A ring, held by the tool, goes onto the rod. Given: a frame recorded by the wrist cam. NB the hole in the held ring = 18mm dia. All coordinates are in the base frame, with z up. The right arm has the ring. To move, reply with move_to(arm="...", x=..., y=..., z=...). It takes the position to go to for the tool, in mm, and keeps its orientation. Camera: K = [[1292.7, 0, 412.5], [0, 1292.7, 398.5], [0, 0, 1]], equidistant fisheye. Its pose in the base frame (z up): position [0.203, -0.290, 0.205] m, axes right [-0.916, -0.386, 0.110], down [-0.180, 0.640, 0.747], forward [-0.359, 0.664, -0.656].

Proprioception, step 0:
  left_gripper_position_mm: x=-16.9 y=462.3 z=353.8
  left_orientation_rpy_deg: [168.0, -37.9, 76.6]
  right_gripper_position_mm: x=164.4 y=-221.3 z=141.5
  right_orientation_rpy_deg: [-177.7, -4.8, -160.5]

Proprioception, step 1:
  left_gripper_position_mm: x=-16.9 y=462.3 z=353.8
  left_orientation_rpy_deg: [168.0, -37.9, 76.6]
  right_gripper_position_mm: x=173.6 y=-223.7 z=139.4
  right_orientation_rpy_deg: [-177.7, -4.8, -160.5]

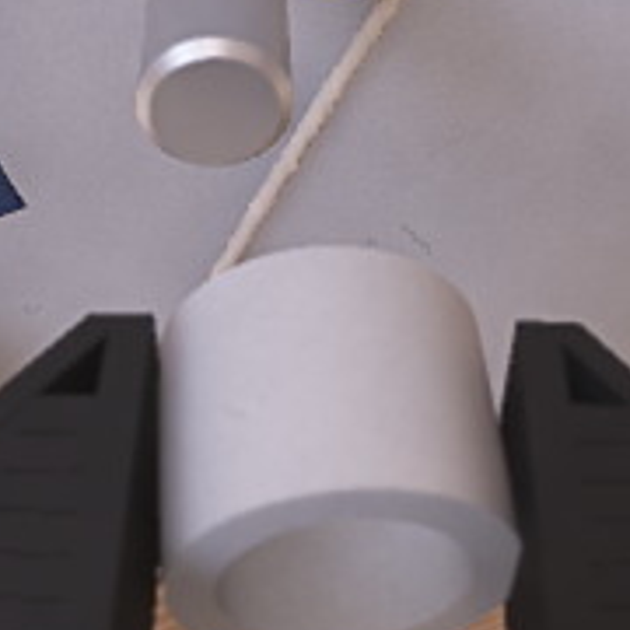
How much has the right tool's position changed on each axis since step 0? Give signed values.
x=9.2 y=-2.4 z=-2.1

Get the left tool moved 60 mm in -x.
move_to(arm="left", x=-76.9, y=462.3, z=353.8)
